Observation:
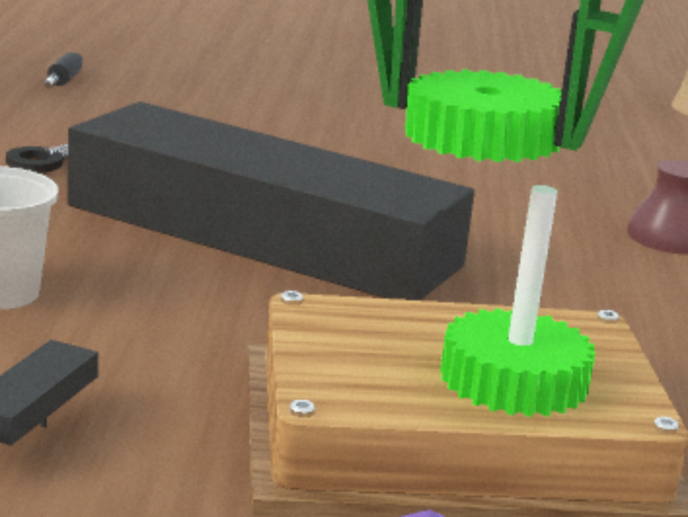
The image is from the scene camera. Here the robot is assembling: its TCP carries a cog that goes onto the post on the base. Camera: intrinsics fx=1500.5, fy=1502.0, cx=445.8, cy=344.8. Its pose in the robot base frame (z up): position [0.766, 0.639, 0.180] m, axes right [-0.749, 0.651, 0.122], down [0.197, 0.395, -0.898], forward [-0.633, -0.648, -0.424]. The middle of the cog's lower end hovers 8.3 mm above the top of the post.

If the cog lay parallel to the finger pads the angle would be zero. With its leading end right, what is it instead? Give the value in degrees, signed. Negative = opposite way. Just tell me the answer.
2
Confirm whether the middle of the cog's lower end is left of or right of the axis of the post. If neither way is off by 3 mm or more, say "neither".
left
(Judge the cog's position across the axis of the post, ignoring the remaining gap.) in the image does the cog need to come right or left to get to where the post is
right
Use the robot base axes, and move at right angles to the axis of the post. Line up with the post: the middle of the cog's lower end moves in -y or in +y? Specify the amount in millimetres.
+y, 15.3 mm
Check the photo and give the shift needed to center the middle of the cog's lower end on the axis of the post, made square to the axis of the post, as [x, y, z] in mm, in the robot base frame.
[-6.3, 15.3, 0.0]
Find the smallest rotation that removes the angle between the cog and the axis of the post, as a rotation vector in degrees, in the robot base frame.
[-2, -1, 0]
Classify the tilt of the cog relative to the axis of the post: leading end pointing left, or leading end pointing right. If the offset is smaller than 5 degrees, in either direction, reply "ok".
ok
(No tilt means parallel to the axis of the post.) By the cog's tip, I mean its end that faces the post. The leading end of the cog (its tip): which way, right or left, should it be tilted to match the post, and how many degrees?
Left, 2°
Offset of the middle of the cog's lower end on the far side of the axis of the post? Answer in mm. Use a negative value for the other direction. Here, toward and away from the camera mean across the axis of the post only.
6.1
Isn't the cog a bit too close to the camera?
No
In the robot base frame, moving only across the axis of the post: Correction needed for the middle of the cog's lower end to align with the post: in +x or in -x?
-x
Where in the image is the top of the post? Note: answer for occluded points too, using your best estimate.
(544, 189)
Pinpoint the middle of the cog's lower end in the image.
(483, 137)
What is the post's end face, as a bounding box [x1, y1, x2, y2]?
[531, 185, 557, 194]
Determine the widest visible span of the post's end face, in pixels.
26 px
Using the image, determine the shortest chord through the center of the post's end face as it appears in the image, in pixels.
8 px
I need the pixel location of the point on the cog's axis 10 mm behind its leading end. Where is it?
(487, 94)
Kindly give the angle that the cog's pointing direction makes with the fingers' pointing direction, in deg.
3 degrees
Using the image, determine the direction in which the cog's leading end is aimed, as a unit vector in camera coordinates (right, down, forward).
[-0.08, 0.91, 0.42]
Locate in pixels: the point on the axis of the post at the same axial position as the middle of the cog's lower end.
(550, 155)
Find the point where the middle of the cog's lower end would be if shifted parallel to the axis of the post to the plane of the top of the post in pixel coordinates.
(479, 171)
